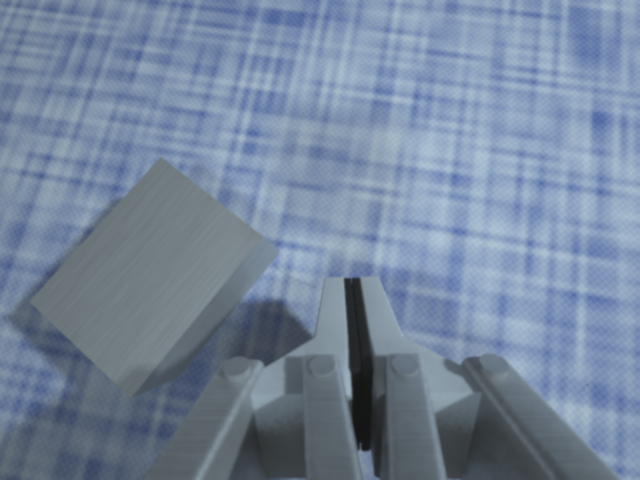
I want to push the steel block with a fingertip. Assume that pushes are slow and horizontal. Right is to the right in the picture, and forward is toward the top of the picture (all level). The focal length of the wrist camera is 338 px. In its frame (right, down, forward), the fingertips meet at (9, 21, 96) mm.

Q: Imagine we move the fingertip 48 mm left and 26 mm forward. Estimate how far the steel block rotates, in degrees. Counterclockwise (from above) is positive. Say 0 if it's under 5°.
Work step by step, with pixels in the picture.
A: The push goes from (351, 313) to (192, 226).
In the picture, it goes mostly left.
The center of mass is at (170, 274). Projected to the push's height, it's at (157, 271).
The push's line passes above the center of mass.
Pushing left, above the center of mass, turns it counterclockwise.
Answer: 19
